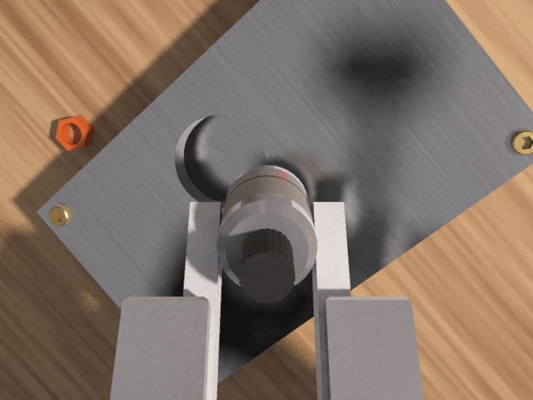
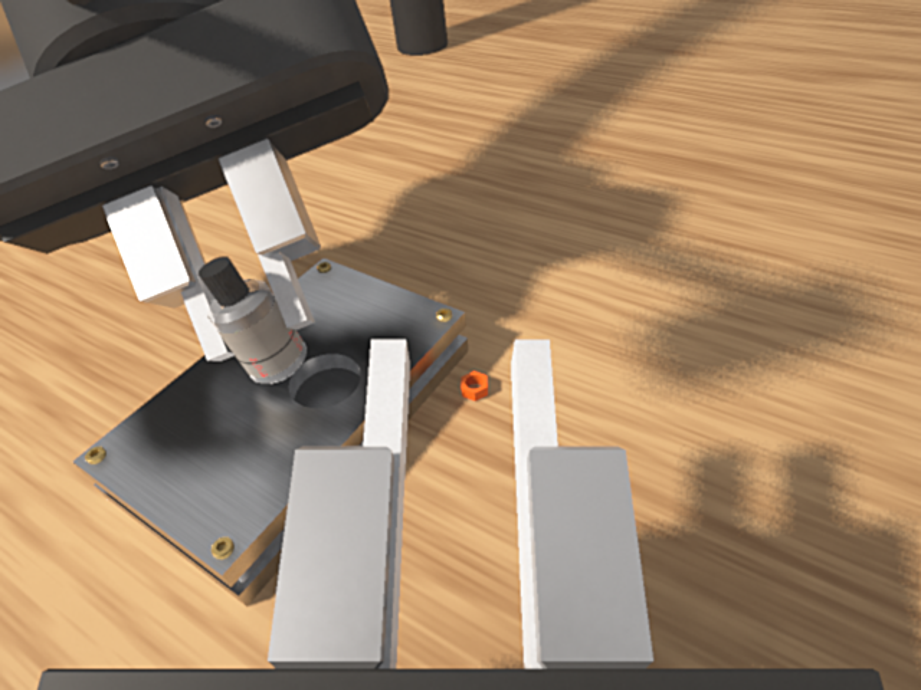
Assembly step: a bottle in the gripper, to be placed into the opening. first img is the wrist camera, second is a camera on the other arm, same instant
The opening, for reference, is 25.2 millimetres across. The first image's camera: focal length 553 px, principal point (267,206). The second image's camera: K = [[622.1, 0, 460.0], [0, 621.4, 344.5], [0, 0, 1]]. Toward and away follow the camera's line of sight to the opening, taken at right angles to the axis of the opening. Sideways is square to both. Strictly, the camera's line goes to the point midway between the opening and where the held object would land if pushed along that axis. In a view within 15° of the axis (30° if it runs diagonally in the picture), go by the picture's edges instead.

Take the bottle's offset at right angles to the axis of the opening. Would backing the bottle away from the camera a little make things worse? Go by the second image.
Yes

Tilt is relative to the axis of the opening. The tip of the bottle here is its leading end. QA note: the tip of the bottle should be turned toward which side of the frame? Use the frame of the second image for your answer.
Left

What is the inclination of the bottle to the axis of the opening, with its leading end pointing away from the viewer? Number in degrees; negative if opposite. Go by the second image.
-7.3
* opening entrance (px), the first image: (219,162)
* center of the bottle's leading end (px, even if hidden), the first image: (267,202)
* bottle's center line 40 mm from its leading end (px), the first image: (267,269)
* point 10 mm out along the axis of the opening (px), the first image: (208,168)
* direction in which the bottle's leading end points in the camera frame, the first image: [0.00, -0.33, 0.94]
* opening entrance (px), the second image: (324,380)
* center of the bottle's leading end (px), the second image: (281,364)
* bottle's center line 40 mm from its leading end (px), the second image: (220,276)
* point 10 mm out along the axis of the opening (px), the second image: (317,360)
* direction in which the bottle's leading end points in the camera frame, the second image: [0.28, 0.71, 0.65]
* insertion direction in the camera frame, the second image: [0.08, 0.70, 0.71]
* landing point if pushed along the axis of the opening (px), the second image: (284,371)
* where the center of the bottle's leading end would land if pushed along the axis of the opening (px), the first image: (269,199)

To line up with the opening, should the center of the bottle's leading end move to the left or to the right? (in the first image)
left
